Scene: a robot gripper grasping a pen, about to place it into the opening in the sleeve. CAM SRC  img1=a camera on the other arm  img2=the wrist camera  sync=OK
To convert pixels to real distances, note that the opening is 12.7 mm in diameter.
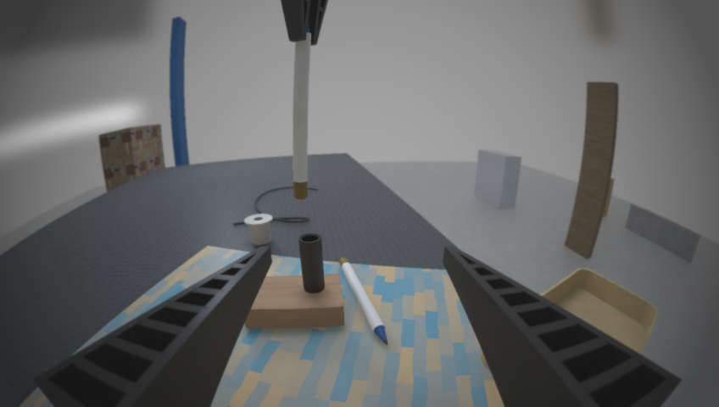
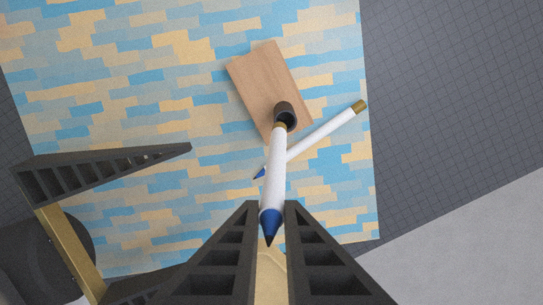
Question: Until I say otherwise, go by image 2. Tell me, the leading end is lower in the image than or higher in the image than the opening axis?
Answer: higher
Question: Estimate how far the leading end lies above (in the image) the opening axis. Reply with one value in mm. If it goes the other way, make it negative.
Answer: 2.1
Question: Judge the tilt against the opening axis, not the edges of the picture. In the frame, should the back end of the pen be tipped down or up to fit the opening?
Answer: up
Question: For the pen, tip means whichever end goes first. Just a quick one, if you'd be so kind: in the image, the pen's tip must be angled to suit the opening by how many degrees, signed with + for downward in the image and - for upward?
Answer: +4°
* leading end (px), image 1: (300, 197)
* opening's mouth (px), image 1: (309, 237)
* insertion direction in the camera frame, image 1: [0.00, 0.94, 0.33]
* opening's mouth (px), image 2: (285, 121)
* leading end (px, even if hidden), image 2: (279, 128)
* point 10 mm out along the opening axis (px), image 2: (286, 124)
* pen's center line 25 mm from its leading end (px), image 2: (278, 140)
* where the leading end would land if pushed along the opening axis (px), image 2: (278, 118)
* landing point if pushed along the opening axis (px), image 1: (304, 239)
